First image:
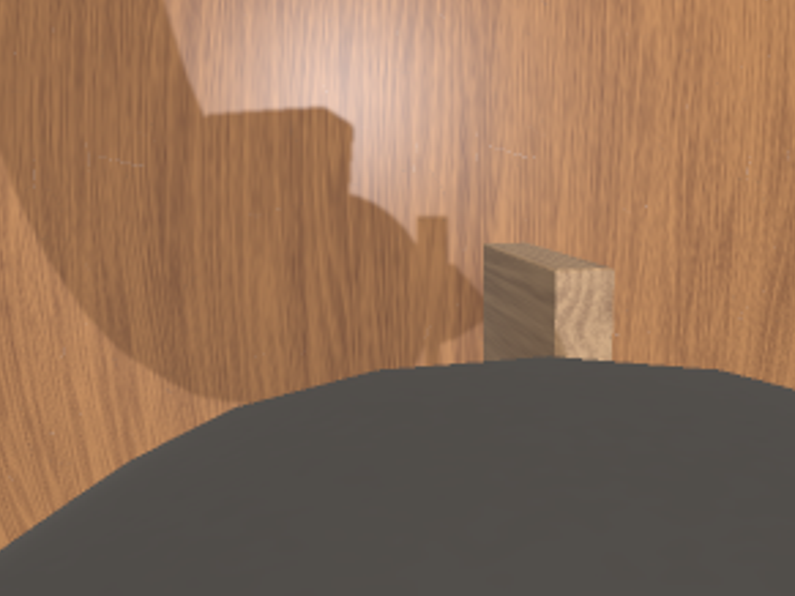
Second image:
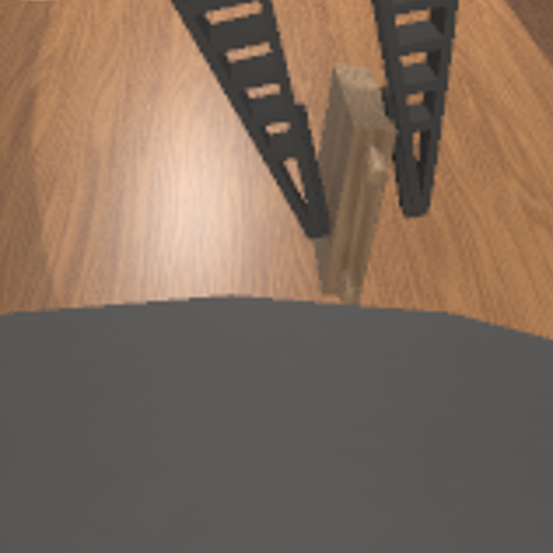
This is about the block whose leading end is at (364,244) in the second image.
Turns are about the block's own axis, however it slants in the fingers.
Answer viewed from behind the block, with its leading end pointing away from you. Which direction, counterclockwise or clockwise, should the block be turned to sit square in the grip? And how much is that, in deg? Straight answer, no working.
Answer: 19 degrees clockwise
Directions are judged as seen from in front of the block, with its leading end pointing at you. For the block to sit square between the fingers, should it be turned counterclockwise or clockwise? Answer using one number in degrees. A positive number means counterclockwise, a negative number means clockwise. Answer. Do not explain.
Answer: 19
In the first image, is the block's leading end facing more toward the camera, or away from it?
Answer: Away
